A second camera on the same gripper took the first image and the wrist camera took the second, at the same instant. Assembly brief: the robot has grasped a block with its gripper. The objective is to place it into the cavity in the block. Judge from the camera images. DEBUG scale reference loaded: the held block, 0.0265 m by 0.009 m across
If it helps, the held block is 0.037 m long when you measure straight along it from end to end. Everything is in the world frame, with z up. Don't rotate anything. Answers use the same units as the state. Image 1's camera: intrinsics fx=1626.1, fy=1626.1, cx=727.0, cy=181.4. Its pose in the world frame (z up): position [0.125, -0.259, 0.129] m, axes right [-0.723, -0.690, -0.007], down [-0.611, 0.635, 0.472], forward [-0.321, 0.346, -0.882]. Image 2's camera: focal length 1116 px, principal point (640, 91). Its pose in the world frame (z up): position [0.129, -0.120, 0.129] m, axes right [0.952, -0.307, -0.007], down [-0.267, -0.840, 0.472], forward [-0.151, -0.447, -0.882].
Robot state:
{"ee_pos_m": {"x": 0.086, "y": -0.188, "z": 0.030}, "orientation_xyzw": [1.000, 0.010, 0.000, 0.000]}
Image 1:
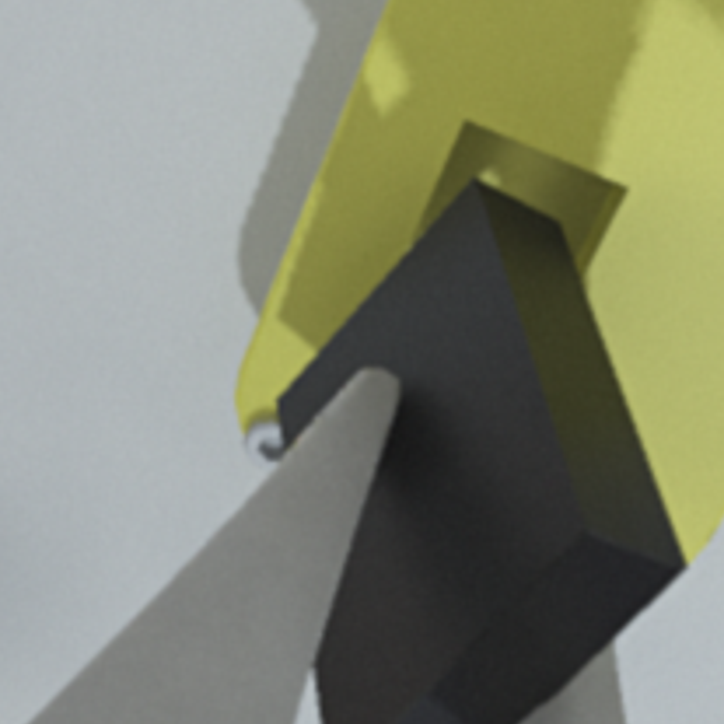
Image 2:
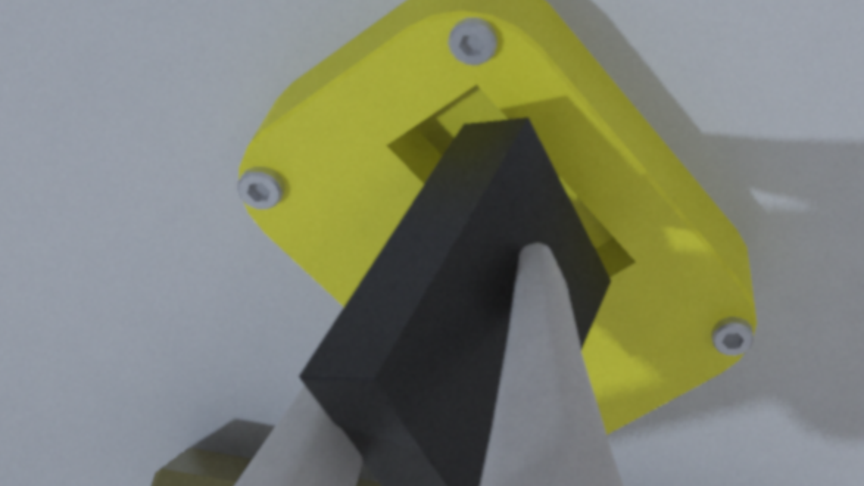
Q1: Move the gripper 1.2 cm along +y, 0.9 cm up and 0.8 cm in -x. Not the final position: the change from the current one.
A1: {"x": -0.008, "y": 0.012, "z": 0.009}

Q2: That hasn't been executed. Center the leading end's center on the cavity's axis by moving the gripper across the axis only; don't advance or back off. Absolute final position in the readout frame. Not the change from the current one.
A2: {"x": 0.082, "y": -0.190, "z": 0.030}
